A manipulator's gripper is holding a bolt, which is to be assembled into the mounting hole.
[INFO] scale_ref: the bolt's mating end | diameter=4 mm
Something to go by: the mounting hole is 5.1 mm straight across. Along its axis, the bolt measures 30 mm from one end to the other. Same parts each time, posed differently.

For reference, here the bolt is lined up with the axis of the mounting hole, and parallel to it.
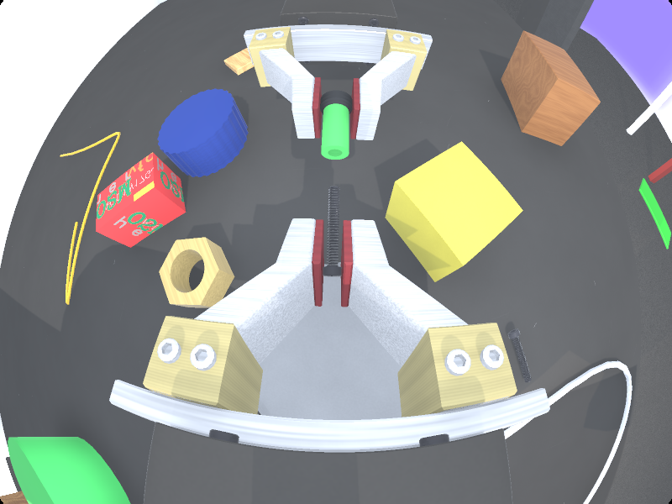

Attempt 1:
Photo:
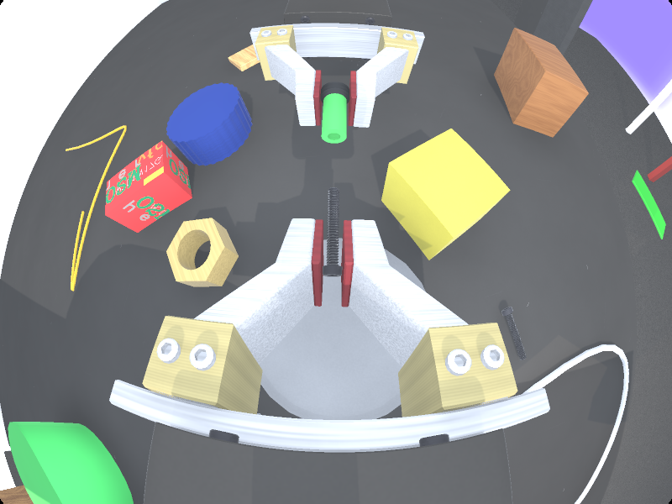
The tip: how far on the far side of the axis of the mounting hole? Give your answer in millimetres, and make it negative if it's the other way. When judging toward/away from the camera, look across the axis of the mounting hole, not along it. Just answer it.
-4
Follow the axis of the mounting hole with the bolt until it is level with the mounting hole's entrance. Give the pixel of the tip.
(335, 130)

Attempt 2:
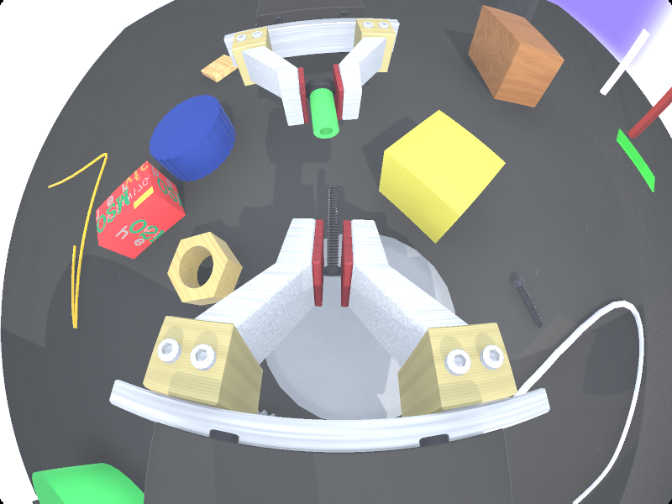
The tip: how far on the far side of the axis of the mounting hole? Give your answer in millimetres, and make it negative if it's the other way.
-3
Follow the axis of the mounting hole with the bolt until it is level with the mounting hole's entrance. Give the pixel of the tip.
(325, 126)

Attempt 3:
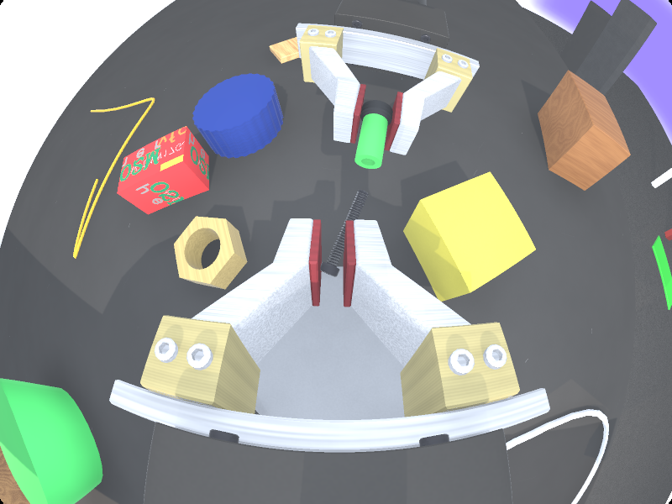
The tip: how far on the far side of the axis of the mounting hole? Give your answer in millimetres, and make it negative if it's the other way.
-3
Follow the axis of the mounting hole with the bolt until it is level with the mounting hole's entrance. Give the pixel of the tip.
(369, 158)

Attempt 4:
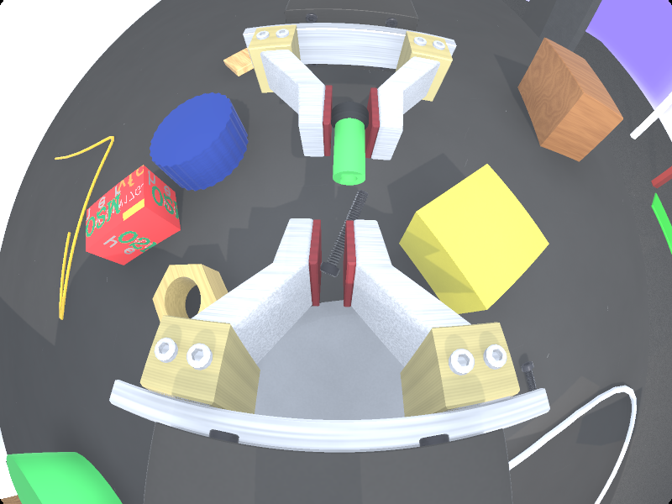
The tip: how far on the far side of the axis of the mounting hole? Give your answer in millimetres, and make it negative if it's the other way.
9
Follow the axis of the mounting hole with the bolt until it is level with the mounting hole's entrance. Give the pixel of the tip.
(363, 190)

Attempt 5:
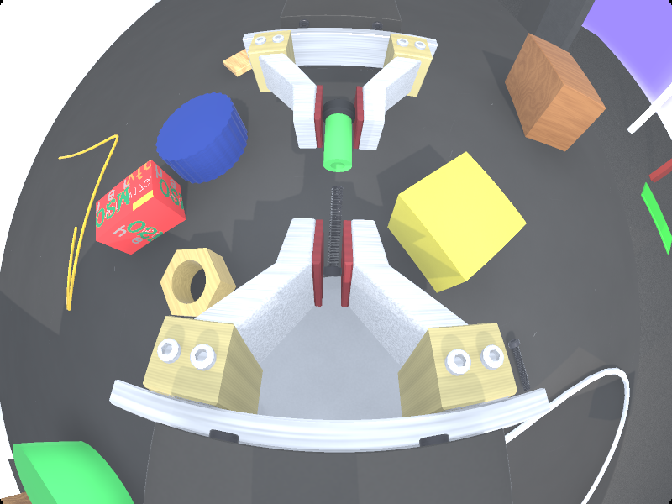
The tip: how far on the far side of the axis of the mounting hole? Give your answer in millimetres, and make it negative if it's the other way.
-1
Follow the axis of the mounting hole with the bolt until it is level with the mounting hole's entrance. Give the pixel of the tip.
(337, 165)

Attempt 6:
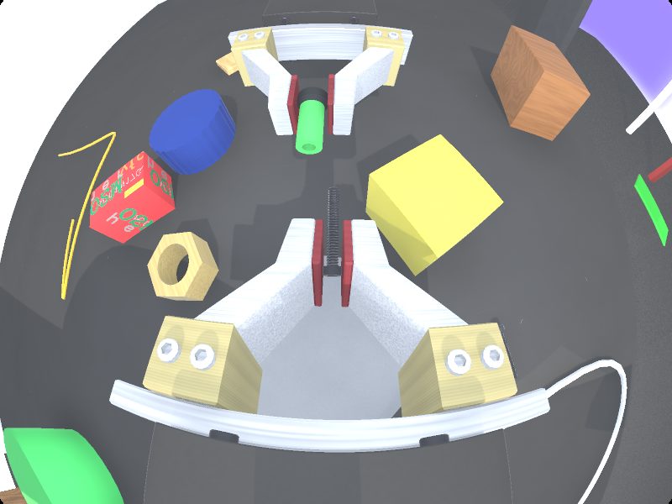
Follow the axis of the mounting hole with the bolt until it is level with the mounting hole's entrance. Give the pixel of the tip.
(334, 147)

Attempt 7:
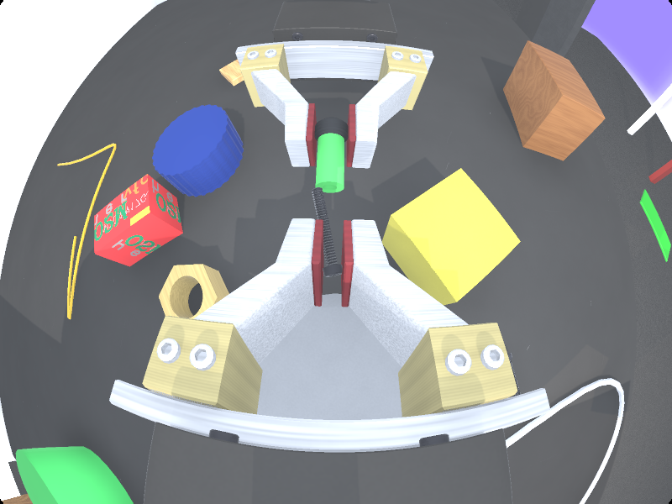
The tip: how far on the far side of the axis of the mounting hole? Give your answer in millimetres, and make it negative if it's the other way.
-2
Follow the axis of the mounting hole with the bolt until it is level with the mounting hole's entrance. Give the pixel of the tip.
(317, 184)
